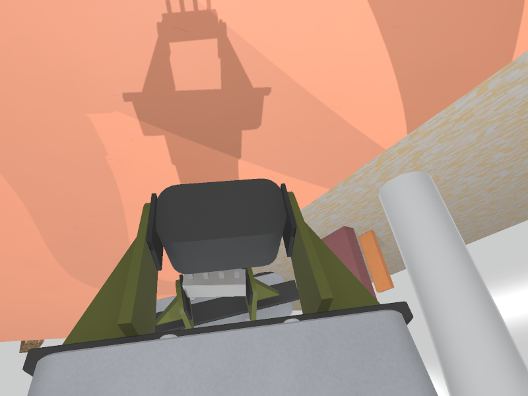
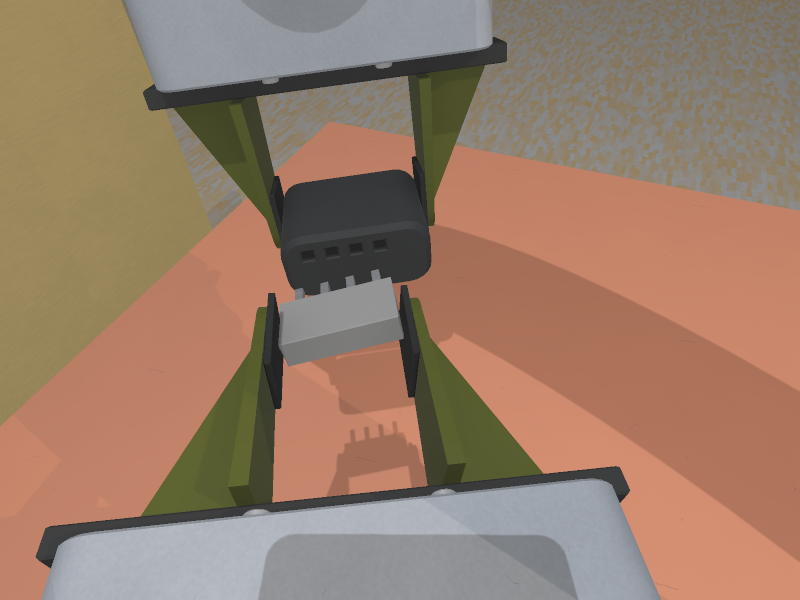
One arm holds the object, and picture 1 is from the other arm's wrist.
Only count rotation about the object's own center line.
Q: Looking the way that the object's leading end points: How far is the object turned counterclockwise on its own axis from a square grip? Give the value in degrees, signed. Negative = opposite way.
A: 13
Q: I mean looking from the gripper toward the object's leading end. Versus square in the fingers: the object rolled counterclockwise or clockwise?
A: counterclockwise
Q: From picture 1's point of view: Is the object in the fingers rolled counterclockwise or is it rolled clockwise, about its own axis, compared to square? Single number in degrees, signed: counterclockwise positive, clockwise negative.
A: -13
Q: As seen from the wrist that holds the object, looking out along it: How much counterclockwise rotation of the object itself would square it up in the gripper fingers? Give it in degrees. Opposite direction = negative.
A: -13
